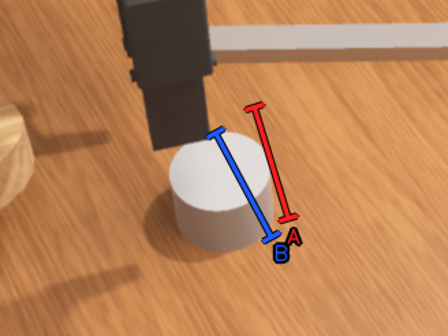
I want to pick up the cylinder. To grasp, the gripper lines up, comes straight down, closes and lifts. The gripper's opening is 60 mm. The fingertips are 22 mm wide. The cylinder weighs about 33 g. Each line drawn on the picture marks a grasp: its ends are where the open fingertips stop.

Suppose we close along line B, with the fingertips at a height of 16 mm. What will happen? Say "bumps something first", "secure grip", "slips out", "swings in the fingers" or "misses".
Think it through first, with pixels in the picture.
Open fingertips: (215, 133) and (271, 237)
Way in: clear.
The fingers overlap it by 12 mm from their tips.
Width at the pads: 40 mm
Once gripped, the pads press on it head-on.
Weight: about 33 g
Center of mass: (222, 191), 9 mm horizontally from the middle of where it's gripped
The pads can hold that.
Answer: secure grip
